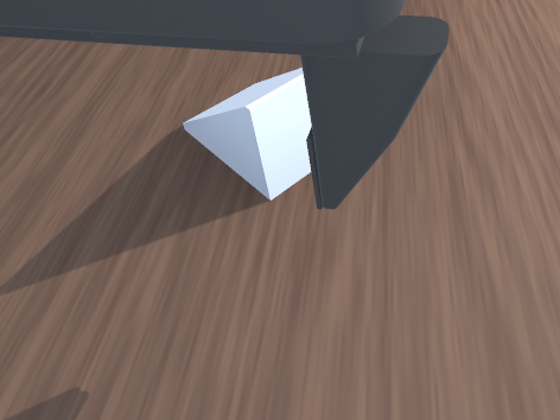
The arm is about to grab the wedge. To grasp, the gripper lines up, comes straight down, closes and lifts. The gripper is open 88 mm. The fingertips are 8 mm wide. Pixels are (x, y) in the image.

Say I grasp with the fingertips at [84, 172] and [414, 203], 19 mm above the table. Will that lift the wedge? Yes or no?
No
